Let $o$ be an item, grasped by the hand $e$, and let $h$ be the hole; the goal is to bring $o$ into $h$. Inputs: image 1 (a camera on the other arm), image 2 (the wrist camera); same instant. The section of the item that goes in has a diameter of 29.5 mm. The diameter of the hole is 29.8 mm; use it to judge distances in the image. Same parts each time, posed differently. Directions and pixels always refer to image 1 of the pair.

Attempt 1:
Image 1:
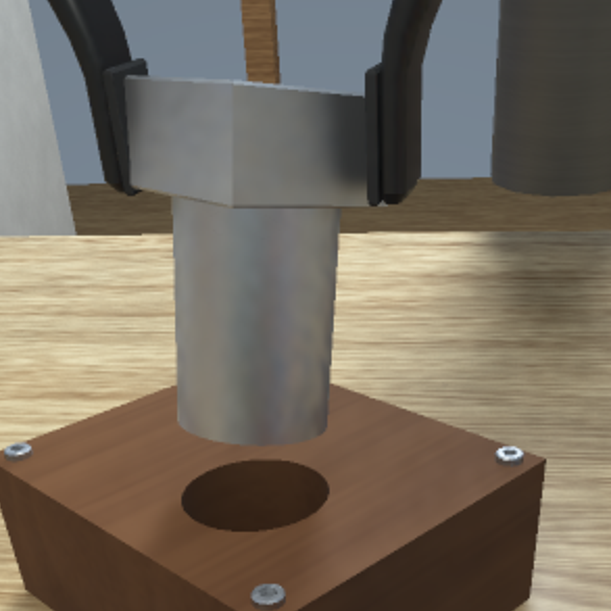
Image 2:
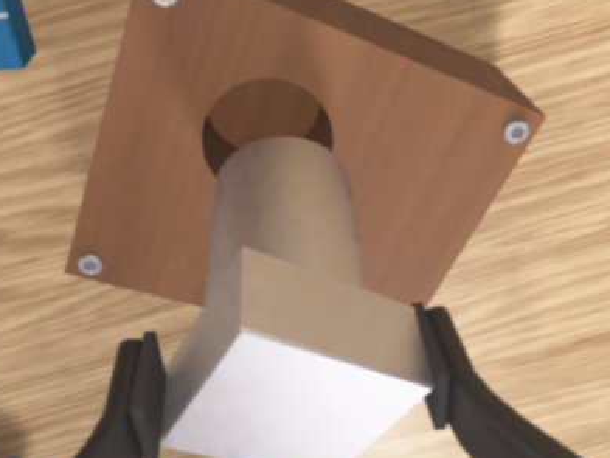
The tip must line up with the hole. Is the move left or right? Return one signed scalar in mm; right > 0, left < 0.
-1.0
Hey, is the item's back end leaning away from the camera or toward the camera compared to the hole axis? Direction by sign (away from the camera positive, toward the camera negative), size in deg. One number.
7
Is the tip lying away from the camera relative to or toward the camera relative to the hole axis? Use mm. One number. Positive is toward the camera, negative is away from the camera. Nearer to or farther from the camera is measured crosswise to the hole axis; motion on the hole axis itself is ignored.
-6.9
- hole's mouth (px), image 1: (255, 493)
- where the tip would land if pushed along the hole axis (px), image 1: (258, 476)

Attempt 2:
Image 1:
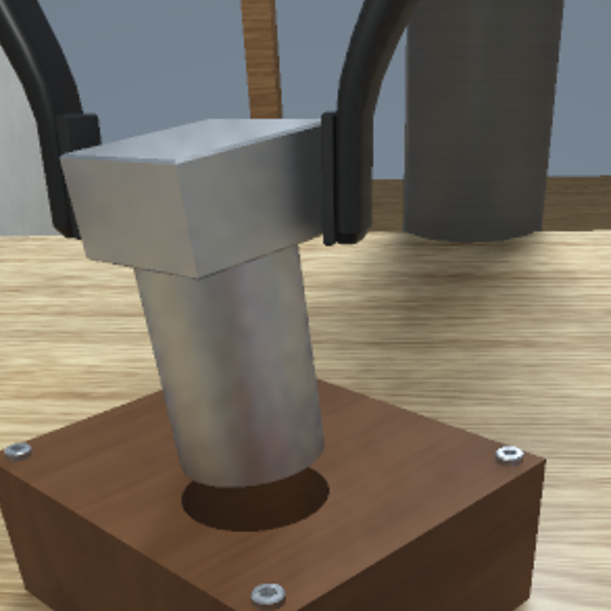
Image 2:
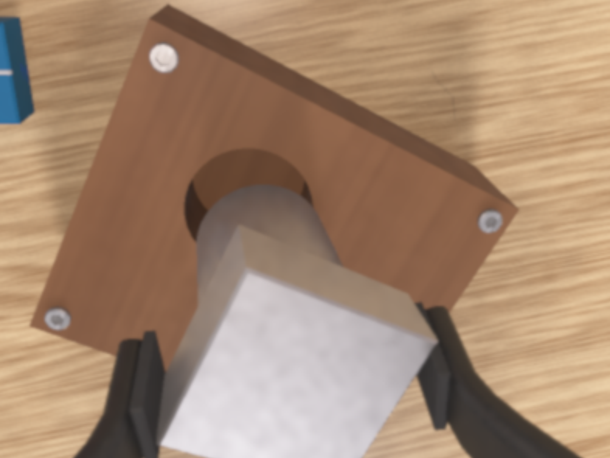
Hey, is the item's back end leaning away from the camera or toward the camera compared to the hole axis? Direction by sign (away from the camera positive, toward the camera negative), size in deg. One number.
2
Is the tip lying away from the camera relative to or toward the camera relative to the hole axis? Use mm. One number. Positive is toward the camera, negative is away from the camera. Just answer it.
-7.0
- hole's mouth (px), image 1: (255, 493)
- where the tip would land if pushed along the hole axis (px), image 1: (255, 476)
